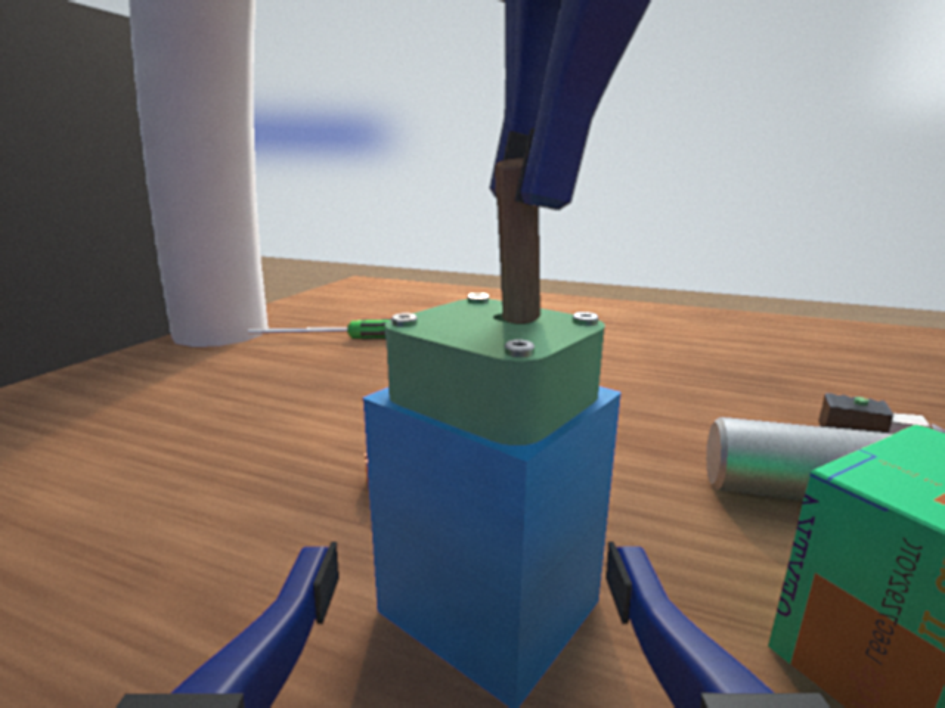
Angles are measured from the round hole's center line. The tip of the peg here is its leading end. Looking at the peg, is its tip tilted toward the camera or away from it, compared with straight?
away
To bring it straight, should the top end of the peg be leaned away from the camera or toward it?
Lean it 11 degrees away from the camera.
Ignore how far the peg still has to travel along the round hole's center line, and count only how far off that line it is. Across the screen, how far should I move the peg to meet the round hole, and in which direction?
2.2 mm to the left
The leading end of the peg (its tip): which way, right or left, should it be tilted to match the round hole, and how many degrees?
Left, 4°
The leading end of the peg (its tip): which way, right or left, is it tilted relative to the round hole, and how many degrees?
Right, 4°
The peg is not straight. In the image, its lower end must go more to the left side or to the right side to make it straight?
left
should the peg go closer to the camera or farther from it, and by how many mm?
farther from the camera, 2.6 mm
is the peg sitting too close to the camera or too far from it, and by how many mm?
too close to the camera, 2.6 mm
